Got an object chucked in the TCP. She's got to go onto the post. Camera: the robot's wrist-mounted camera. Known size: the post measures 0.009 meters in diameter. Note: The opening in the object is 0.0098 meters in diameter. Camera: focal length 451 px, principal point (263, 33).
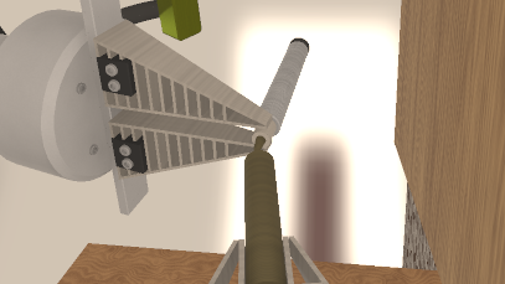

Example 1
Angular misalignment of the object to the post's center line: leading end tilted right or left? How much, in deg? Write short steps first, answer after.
Leading end at (259, 161)
50 mm back along its center line: (265, 272)
If it were straight, that would be at (216, 270)
The difference has a component of 46.0 px right
At about 3.44 px/mm, that's 46.0 / 3.44 = 13.4 mm
Its tail end leans asin(13.4 / 50) = 16° that way, so its leading end points left
=> 16 deg left

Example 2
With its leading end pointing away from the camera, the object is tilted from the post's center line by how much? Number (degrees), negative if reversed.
6

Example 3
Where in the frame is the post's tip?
(256, 150)

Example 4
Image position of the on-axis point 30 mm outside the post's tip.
(235, 201)

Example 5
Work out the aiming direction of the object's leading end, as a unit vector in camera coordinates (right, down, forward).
[-0.04, -0.38, 0.92]

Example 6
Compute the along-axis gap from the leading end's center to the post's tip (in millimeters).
9.2

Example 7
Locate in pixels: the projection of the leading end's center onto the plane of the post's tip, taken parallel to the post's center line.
(264, 147)

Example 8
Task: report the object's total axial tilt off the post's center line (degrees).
17

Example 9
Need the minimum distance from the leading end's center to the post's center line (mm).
4.0
